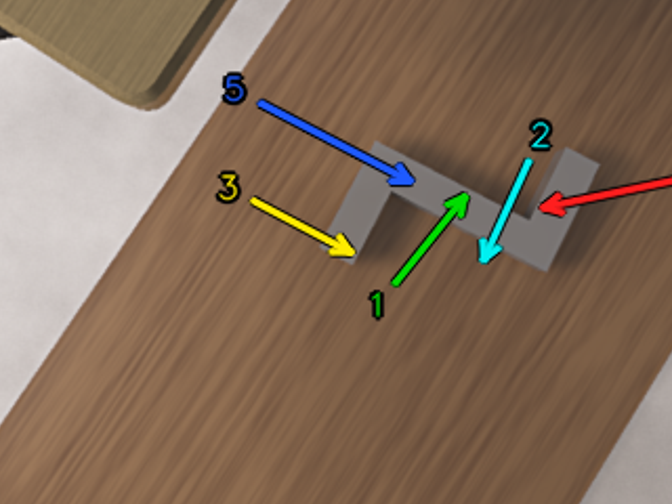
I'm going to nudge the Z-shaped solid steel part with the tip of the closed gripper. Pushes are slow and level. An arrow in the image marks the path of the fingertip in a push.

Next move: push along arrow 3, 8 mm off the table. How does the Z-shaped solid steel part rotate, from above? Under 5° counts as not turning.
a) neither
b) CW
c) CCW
c
